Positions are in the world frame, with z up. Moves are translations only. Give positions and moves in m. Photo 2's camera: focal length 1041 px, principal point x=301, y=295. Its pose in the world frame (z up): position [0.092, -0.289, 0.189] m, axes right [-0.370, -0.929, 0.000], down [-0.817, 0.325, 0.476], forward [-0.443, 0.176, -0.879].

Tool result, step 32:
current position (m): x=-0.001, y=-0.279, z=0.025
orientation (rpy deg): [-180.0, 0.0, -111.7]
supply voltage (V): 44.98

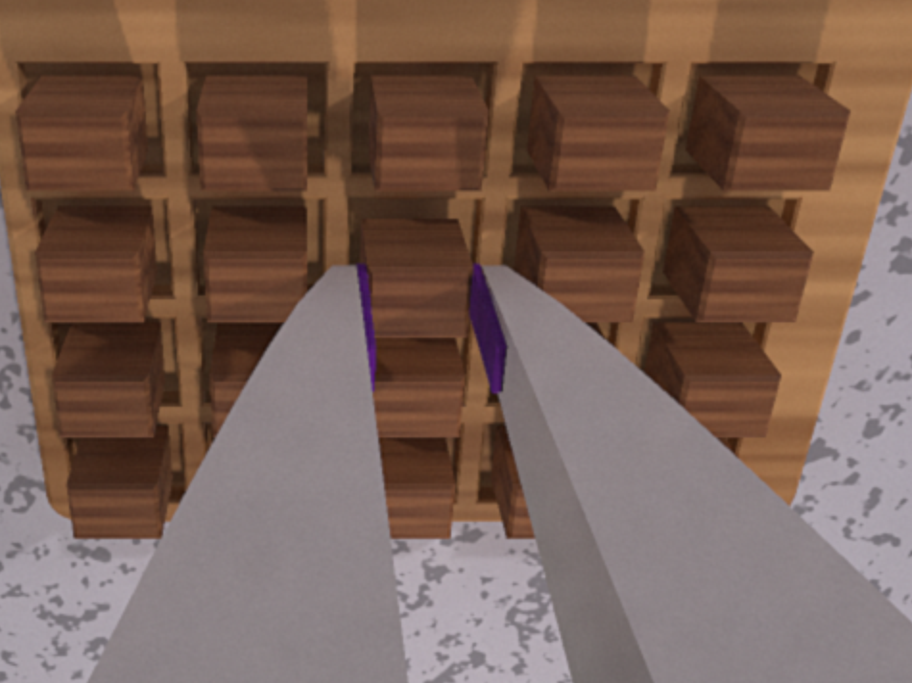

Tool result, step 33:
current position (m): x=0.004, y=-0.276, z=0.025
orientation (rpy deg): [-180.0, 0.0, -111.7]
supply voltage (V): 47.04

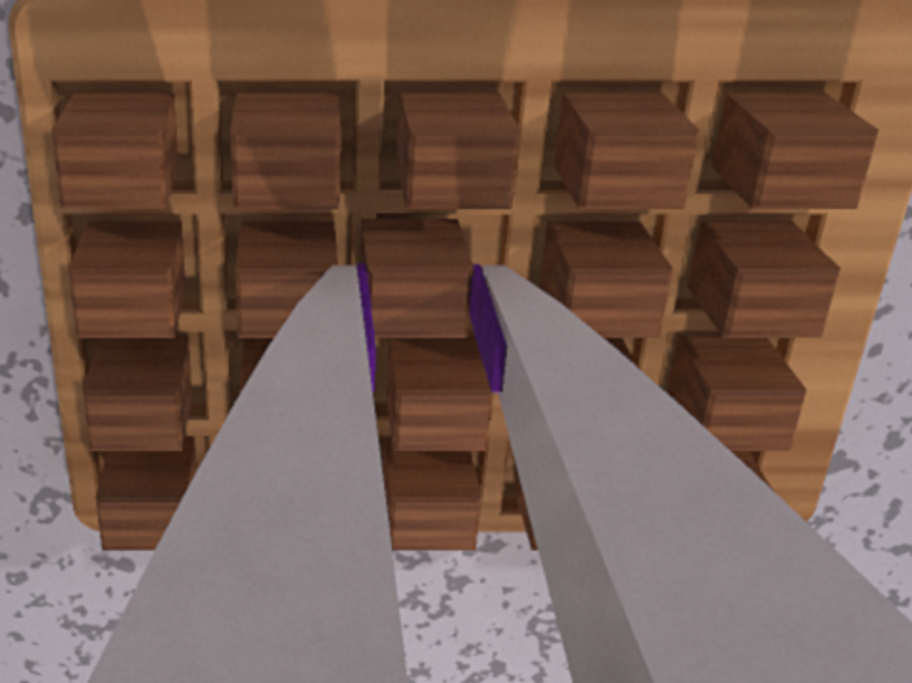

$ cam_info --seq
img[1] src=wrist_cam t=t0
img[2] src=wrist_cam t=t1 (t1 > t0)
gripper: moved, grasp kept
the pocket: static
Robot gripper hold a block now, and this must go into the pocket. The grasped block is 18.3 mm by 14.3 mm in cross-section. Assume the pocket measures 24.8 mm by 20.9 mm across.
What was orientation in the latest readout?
[-180.0, 0.0, -111.7]
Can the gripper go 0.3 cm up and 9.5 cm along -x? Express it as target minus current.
x=-0.095, y=0.000, z=0.003
